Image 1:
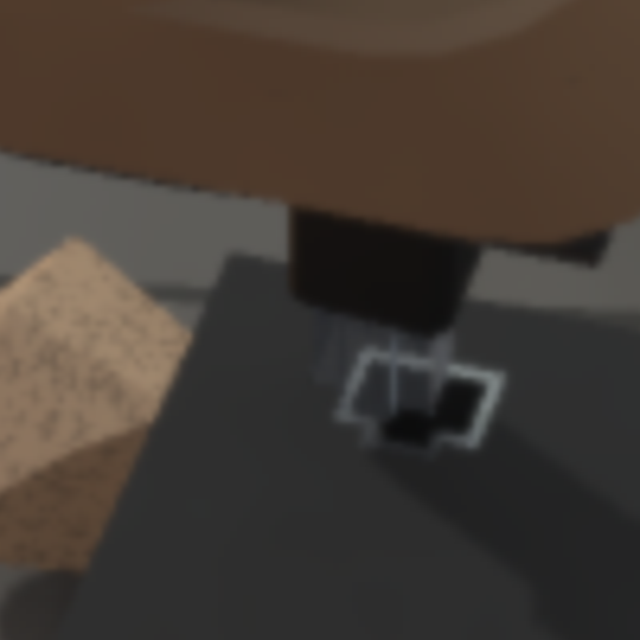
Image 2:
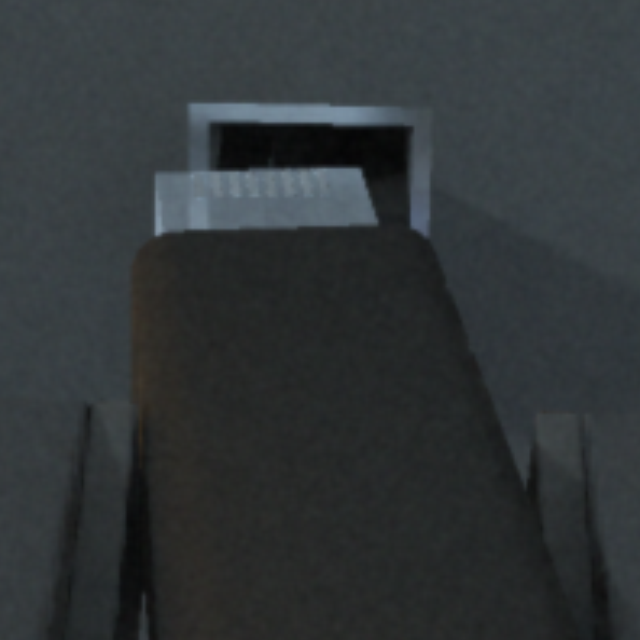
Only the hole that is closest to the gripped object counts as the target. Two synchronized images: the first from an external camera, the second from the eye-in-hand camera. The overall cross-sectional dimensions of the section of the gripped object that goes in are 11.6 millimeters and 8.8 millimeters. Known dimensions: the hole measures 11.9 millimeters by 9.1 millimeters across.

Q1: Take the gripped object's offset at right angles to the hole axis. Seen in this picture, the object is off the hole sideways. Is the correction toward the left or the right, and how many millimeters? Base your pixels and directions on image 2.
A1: Toward the right, 3 mm

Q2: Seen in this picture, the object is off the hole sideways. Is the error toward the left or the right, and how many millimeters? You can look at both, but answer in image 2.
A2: Toward the left, 3 mm

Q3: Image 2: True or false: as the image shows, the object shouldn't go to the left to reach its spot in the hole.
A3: True

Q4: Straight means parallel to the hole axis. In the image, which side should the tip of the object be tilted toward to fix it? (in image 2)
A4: Right

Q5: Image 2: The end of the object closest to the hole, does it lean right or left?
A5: It leans left.

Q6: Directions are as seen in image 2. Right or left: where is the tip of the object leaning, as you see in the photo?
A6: left

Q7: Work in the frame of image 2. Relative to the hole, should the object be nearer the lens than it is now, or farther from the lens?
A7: Nearer

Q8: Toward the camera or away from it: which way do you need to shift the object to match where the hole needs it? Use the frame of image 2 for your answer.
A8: Toward
